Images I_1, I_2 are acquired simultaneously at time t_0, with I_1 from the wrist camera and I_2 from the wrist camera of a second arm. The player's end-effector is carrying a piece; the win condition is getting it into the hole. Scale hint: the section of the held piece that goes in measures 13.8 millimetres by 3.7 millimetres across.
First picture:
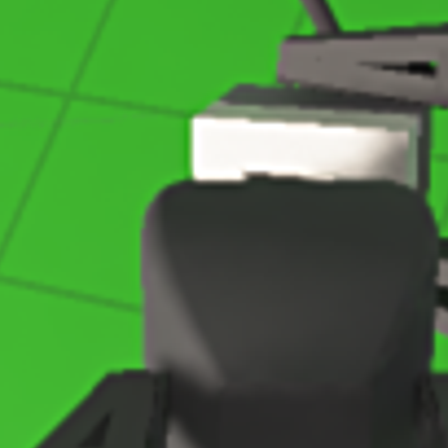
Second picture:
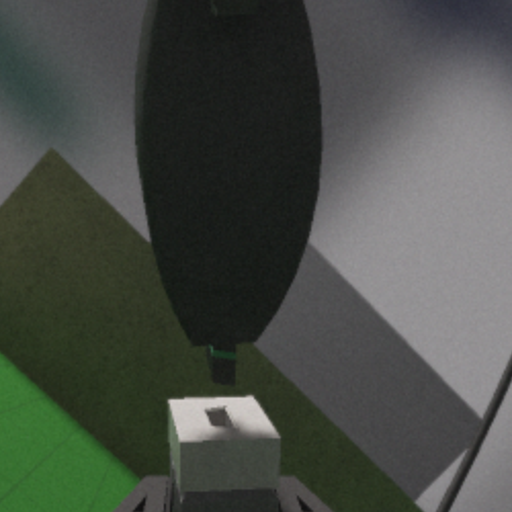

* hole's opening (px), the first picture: (298, 190)
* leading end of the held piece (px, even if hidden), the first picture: (282, 209)
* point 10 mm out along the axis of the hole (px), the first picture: (280, 211)
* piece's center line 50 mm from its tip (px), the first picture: (291, 372)
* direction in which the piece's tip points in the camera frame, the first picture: [0.01, -0.43, 0.90]
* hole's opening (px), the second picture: (219, 416)
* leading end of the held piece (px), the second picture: (219, 369)
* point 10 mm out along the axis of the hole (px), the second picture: (220, 362)
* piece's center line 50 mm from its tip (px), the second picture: (220, 41)
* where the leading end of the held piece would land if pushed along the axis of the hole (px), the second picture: (219, 416)
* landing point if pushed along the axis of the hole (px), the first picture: (297, 190)
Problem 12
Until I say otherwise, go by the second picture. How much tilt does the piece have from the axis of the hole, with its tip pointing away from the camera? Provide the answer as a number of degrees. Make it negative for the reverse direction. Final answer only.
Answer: 14
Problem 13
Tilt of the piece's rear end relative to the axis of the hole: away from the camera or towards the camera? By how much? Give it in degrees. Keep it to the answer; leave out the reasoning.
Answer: towards, 14°
